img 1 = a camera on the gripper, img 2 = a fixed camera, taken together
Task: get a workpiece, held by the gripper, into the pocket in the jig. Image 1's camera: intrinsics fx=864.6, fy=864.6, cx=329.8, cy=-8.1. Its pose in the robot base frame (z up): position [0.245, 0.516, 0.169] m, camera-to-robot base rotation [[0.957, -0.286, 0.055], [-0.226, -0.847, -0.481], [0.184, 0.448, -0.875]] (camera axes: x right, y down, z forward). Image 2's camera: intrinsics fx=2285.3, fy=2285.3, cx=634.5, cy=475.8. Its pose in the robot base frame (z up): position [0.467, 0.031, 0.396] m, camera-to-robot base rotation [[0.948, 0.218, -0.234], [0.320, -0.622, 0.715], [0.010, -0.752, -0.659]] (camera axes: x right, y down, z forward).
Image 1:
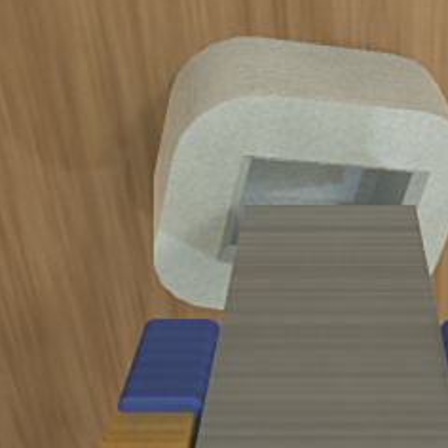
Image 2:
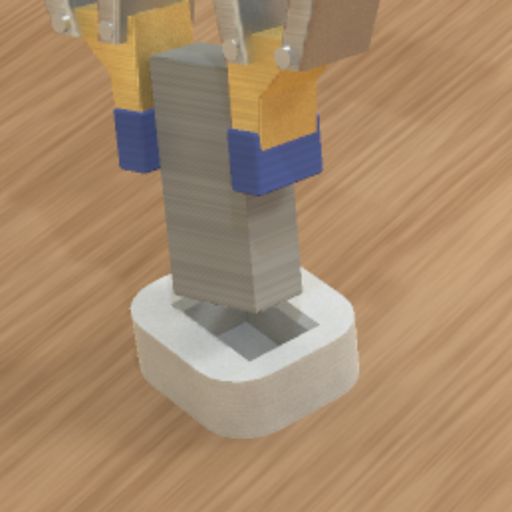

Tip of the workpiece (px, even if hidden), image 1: [330, 251]
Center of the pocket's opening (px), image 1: [323, 216]
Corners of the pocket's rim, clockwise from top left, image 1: [252, 166], [416, 180], [387, 262], [230, 253]
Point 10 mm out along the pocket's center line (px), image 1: [335, 261]
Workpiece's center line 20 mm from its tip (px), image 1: [330, 329]
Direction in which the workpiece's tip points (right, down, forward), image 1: [0.00, -0.23, 0.97]
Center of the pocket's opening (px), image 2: [244, 314]
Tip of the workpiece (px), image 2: [238, 295]
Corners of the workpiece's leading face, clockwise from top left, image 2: [176, 295], [221, 277], [299, 294], [255, 313]
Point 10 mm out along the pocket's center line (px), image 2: [240, 281]
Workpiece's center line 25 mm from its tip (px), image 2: [228, 193]
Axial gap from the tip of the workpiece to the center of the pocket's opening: 6.6 mm
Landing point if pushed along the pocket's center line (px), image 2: [241, 317]
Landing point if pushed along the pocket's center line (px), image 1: [322, 222]
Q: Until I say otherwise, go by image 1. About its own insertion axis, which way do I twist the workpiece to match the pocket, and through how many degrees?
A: Clockwise, through 13 degrees.
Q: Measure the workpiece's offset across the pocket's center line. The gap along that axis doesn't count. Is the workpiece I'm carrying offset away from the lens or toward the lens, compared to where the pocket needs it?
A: It's offset away from the lens.
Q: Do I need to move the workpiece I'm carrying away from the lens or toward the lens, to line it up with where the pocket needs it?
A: I need to move it toward the lens.
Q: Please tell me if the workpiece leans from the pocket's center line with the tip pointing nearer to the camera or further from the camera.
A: Further
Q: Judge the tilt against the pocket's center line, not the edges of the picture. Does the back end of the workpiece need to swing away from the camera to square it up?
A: Yes
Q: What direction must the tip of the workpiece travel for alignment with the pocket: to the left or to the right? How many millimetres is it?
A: 0.3 mm right
